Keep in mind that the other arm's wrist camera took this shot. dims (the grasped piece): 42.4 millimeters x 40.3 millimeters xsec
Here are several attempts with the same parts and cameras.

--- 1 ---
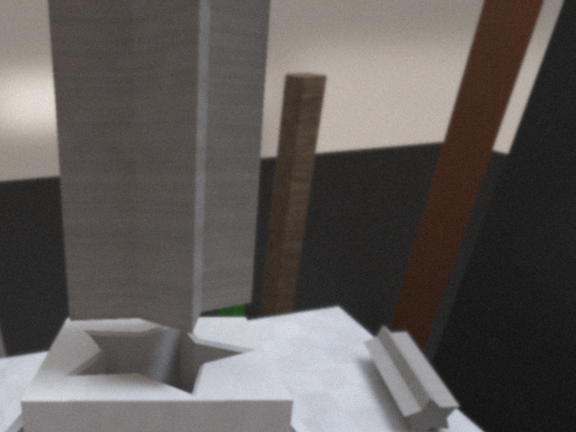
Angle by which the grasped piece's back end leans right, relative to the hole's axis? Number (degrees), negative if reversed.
0

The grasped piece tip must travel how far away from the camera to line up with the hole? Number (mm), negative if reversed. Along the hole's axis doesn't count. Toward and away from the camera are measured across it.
0.0

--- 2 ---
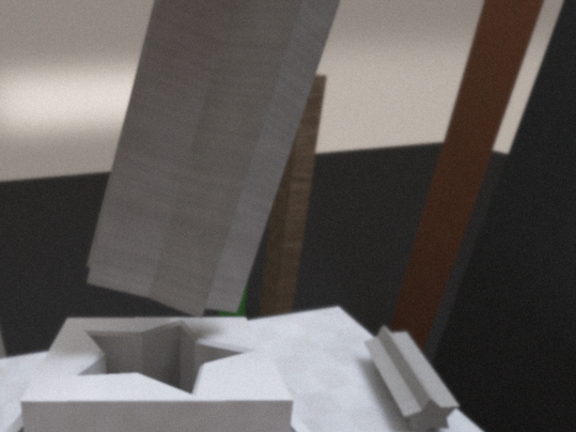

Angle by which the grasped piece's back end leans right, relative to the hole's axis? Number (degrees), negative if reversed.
+16

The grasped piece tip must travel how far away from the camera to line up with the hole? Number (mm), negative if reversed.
-9.1

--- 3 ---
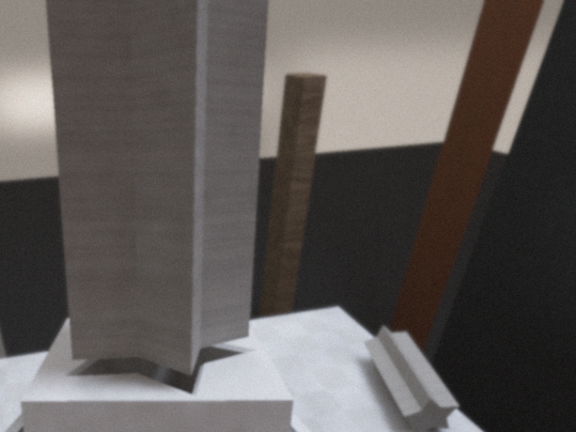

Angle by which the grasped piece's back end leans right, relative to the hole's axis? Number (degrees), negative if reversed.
0

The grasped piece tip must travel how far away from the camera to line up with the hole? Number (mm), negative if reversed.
+0.2

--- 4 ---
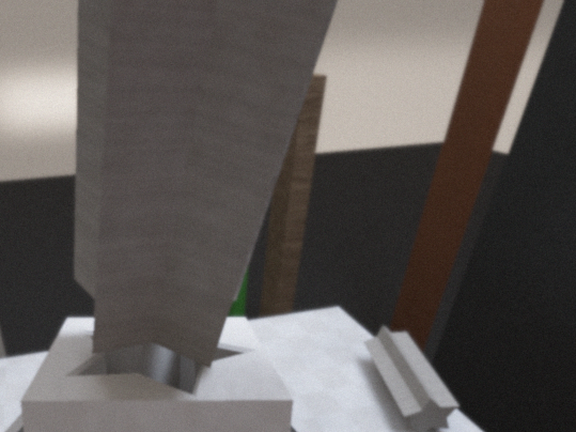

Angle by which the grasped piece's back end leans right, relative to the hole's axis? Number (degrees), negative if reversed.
+8

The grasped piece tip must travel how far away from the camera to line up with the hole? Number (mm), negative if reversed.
-5.1

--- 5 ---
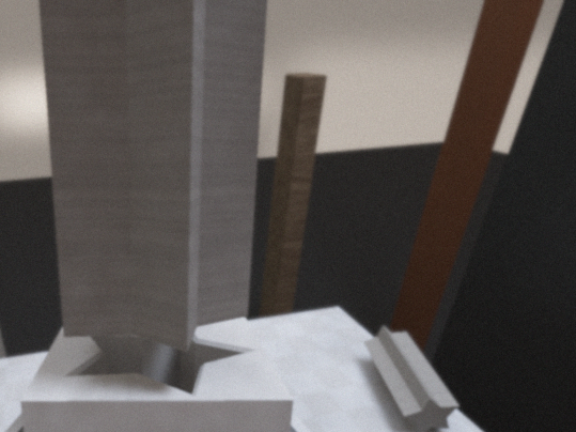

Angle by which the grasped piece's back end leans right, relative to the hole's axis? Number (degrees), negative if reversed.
0

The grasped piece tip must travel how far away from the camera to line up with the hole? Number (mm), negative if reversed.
+2.1

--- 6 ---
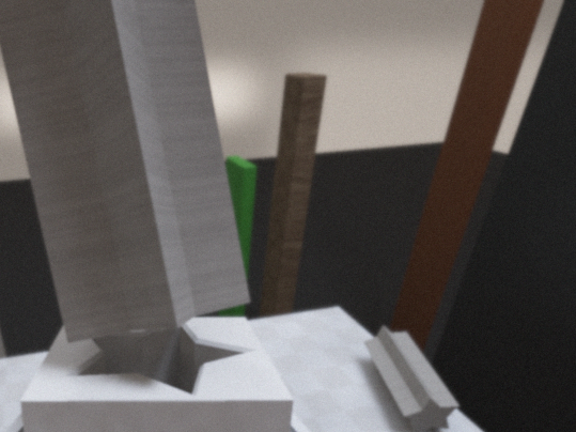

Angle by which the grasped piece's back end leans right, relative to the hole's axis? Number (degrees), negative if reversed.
-11

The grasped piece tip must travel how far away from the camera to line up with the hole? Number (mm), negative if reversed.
0.0

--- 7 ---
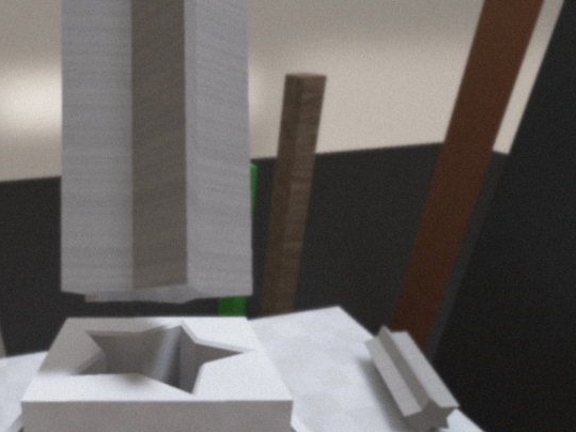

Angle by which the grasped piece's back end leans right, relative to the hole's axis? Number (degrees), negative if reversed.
0

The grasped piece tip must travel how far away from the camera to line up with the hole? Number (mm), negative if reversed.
+2.8

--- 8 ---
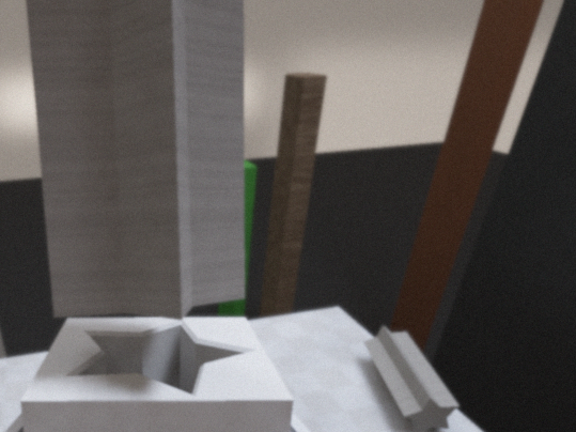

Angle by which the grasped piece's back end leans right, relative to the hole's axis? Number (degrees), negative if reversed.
-2

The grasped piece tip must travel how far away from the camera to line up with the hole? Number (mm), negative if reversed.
+4.0
